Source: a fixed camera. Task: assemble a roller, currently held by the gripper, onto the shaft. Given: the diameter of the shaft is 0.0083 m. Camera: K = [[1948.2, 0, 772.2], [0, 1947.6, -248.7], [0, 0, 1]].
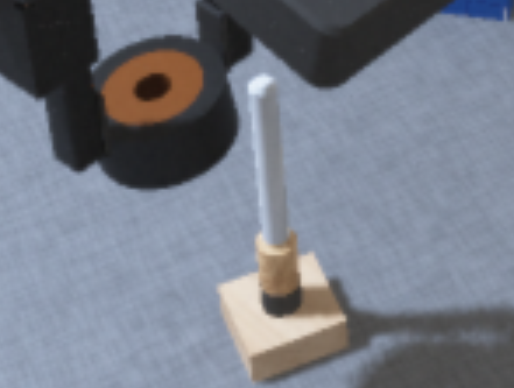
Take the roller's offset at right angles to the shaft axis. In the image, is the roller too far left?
Yes

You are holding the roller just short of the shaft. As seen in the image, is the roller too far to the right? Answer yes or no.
No

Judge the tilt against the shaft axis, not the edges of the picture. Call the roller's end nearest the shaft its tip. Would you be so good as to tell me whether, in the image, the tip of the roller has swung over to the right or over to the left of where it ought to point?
It has swung 7° over to the right.

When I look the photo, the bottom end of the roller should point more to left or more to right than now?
left

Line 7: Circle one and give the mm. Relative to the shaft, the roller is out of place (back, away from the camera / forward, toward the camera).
Forward, toward the camera, 20.1 mm

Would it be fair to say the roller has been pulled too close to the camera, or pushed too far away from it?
pulled

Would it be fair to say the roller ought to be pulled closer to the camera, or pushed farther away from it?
pushed
